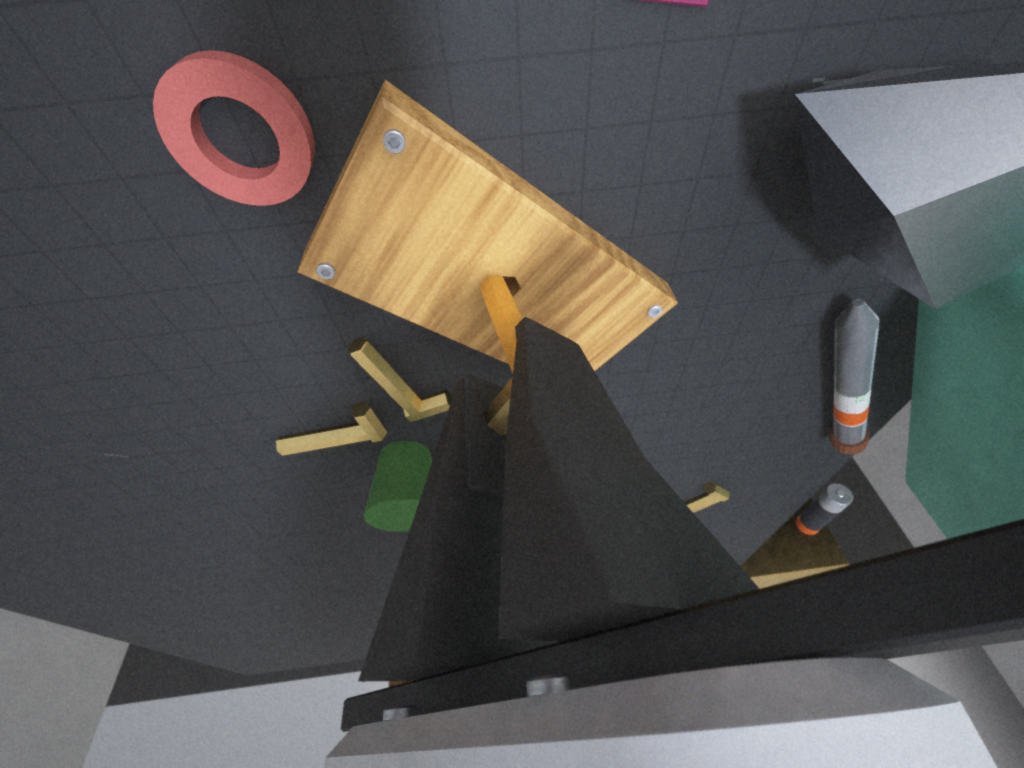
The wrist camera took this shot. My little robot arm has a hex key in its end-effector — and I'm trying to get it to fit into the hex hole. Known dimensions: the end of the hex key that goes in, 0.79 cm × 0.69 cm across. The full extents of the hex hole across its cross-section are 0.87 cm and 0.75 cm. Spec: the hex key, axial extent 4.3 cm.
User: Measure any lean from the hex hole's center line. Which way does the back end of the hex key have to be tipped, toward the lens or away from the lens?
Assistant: Away from the lens
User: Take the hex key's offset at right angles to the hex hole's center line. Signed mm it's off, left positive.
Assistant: 3 mm
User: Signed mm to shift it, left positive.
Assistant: -3 mm
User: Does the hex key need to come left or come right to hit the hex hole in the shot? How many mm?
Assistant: Right, 3 mm
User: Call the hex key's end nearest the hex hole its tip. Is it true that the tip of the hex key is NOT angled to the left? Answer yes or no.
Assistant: no
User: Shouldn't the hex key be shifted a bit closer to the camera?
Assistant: No
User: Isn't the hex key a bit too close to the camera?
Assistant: Yes
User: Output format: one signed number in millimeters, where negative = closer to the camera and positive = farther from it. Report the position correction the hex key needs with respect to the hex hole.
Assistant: 2
